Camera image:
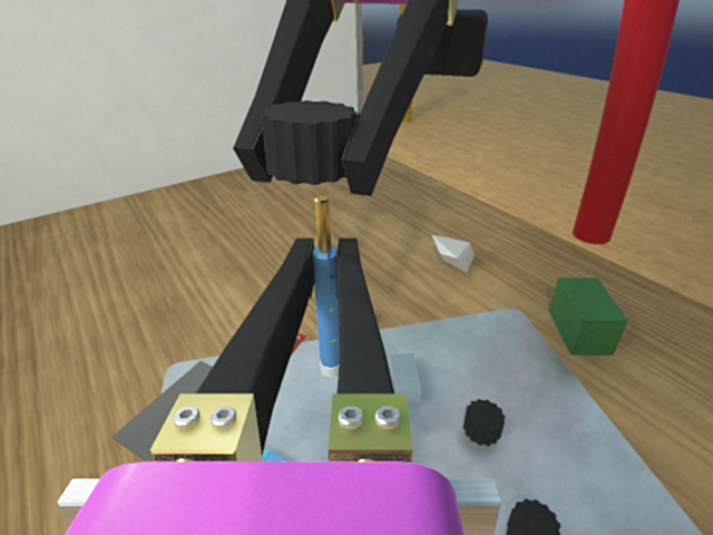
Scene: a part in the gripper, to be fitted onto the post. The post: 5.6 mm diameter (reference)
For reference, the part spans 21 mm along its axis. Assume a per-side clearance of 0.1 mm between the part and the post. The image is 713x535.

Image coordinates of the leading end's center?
(312, 168)

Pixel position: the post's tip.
(322, 198)

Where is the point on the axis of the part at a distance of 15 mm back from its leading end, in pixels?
(310, 128)

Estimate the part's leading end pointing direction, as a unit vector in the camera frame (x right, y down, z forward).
[-0.01, 0.85, 0.53]

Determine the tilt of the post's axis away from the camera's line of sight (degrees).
65

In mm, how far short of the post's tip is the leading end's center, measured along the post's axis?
13.3 mm

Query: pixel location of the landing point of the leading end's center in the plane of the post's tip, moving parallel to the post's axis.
(314, 199)

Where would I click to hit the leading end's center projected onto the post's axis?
(320, 166)
